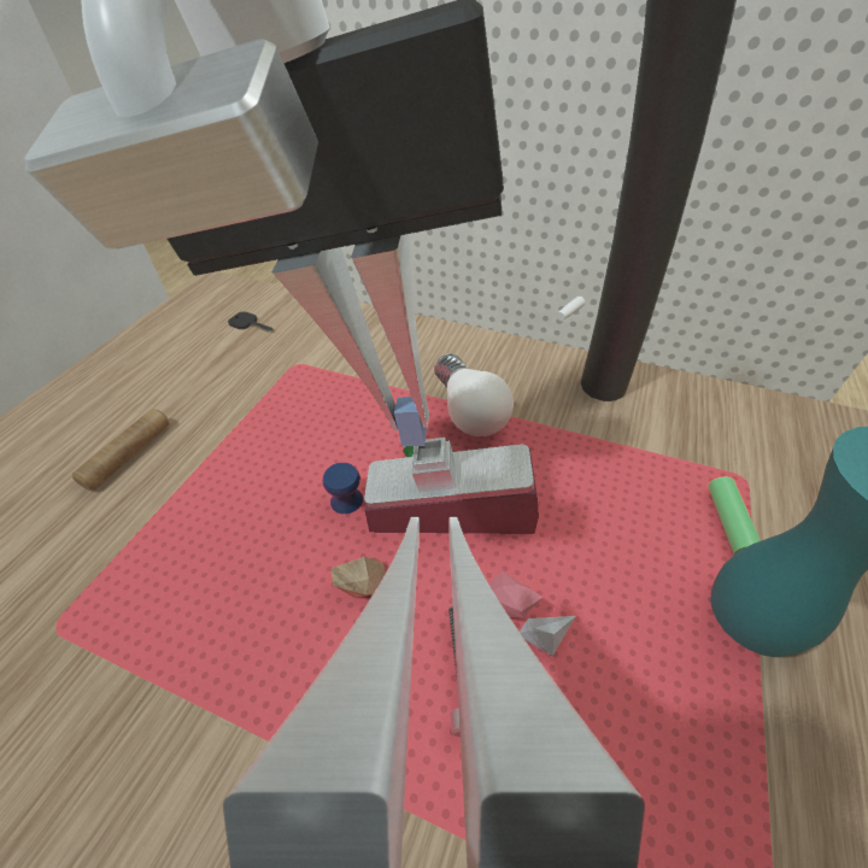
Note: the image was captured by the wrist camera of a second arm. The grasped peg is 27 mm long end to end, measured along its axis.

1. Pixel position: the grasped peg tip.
(414, 437)
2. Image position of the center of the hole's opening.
(429, 450)
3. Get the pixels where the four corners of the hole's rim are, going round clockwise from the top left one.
(418, 443), (440, 440), (440, 457), (417, 460)
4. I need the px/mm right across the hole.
1.6
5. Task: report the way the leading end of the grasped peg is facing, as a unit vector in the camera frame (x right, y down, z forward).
[0.12, 0.72, 0.69]
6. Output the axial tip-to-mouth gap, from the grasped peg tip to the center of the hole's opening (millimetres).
11
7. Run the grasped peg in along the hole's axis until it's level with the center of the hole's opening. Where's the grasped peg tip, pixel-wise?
(418, 449)
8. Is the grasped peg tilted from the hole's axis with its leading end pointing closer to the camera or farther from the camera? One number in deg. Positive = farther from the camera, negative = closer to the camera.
-1.8
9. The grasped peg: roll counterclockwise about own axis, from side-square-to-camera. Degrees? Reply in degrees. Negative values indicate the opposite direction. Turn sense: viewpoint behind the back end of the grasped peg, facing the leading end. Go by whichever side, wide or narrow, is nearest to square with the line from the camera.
-14.1
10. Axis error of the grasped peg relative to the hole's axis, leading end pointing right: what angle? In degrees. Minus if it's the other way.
-5.5
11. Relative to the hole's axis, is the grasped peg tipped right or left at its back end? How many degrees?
5.5° right
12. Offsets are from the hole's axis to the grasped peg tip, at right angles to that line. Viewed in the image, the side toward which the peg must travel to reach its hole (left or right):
Right
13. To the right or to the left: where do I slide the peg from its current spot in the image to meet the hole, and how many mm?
To the right, 6 mm
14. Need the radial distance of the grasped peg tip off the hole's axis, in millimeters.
7
